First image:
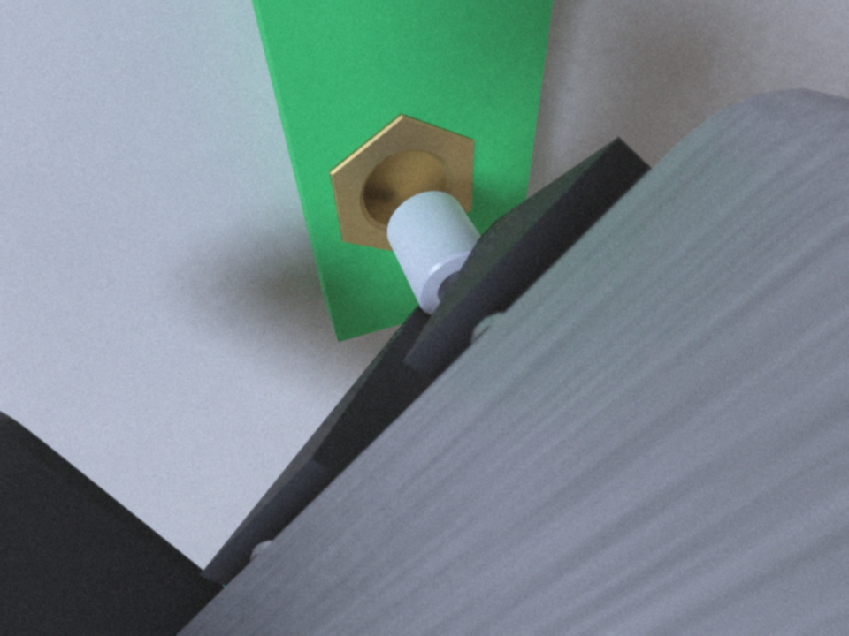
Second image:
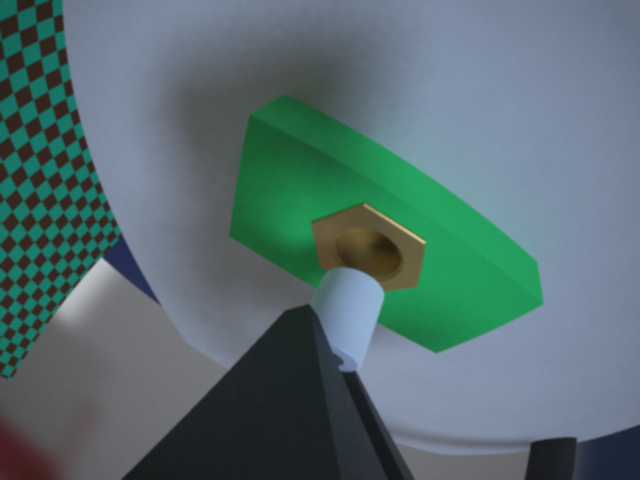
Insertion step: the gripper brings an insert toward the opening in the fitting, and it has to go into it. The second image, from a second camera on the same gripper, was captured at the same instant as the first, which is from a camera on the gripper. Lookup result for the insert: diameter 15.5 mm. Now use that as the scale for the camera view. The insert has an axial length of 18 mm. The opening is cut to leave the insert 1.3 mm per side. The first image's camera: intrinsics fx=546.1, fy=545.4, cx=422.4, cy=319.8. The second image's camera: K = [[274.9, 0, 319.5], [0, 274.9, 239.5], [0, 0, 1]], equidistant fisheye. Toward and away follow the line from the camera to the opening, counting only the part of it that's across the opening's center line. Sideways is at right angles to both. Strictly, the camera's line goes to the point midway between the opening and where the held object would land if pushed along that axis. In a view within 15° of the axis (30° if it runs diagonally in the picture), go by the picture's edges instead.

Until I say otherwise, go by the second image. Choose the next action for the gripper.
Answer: It's lined up and straight, so guide it straight in.
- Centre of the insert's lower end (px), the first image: (425, 225)
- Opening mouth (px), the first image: (407, 193)
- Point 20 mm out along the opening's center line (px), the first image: (441, 254)
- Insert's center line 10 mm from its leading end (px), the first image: (443, 257)
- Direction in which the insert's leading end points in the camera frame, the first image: [-0.33, -0.70, 0.63]
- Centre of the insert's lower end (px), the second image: (353, 289)
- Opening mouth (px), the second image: (366, 257)
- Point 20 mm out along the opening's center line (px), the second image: (340, 320)
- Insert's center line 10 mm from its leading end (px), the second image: (338, 324)
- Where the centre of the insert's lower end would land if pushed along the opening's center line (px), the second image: (365, 257)
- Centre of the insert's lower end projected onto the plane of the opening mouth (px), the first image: (407, 194)
